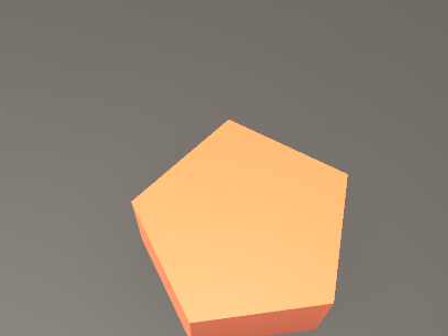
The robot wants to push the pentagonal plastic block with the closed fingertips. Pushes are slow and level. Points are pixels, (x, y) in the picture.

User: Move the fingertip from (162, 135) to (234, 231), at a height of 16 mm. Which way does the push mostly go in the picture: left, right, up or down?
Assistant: down

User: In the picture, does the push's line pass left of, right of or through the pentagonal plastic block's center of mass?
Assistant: Through it

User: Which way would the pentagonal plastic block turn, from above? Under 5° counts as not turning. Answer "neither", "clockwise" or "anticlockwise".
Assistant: neither
